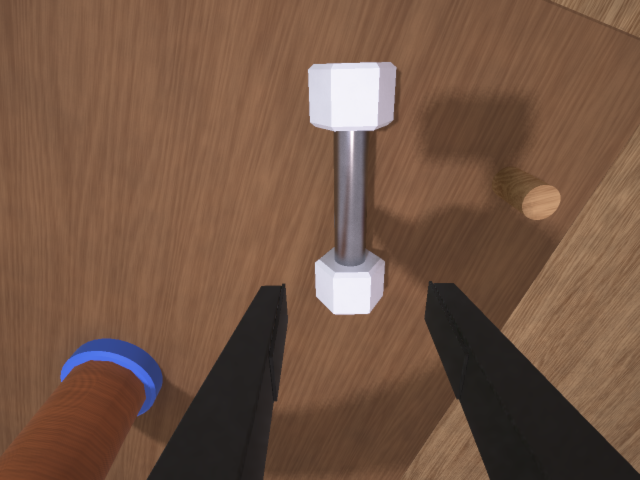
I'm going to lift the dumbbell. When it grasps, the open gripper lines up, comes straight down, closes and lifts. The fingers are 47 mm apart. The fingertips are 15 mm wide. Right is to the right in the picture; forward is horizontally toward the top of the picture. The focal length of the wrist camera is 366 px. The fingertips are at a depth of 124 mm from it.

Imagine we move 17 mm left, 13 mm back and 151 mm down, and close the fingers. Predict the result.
A finger hits the dumbbell on the way in.

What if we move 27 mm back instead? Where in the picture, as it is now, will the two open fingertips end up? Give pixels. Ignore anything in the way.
[289, 363] and [417, 361]

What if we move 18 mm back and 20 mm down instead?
[292, 311] and [408, 310]

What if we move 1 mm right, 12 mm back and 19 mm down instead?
[295, 298] and [413, 296]

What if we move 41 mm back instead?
[291, 390] and [412, 389]

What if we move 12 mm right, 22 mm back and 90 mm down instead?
[322, 243] and [403, 241]

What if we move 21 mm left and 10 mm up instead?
[215, 321] and [365, 319]

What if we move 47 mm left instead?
[148, 301] and [286, 299]

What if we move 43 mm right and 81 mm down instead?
[380, 214] and [468, 213]
